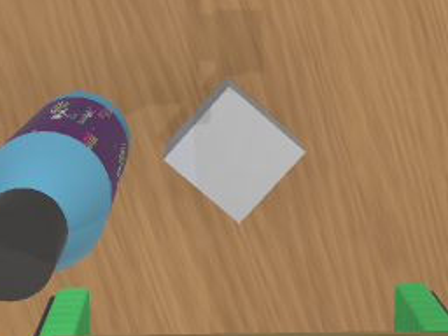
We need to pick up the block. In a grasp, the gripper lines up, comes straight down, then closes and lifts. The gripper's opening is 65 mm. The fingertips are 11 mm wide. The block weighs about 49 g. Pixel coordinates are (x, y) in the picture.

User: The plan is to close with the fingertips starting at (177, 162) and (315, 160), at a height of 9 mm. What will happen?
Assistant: A finger hits the block on the way in.
